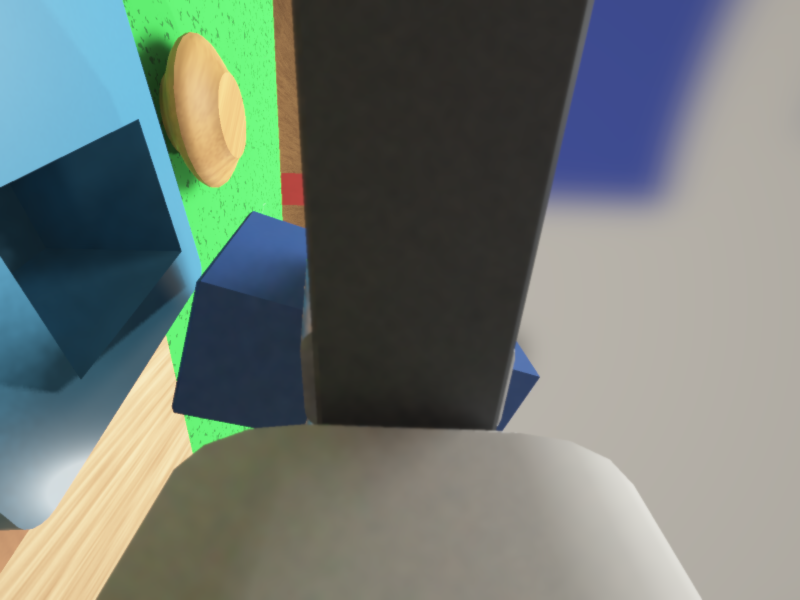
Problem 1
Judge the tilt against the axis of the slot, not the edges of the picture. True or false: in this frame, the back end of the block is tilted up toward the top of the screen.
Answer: False

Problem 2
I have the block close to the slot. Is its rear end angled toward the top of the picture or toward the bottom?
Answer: Bottom

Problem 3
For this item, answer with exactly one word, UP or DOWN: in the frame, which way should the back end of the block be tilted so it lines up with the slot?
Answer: UP

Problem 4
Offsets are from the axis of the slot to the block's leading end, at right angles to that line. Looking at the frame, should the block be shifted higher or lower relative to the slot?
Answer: Higher

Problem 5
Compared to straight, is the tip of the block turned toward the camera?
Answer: Yes

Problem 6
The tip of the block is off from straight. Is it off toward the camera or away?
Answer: toward

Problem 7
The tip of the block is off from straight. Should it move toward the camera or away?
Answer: away

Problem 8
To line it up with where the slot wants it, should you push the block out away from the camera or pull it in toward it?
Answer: Pull in

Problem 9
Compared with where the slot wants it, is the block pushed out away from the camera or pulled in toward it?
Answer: Pushed out
